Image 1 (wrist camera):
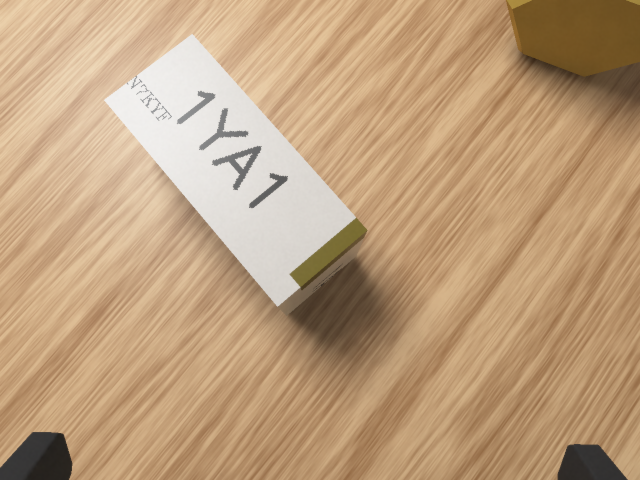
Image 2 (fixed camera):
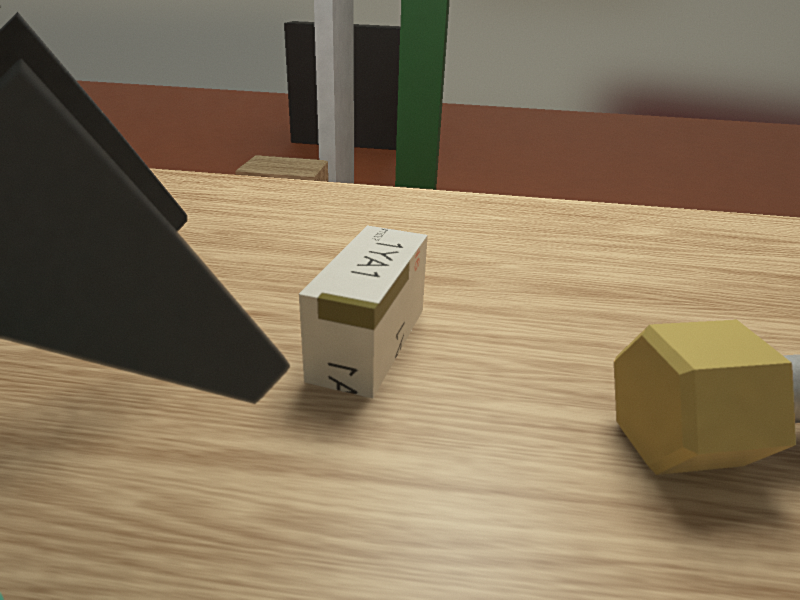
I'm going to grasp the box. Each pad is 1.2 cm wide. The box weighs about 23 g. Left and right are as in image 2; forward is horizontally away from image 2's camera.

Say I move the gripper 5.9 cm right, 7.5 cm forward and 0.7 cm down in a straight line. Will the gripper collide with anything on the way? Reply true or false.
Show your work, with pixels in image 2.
Path of the gripper's tip: (214, 287) to (397, 225)
Height above the table: 5.7 cm to 5.0 cm
Nothing is in the way.
Answer: false
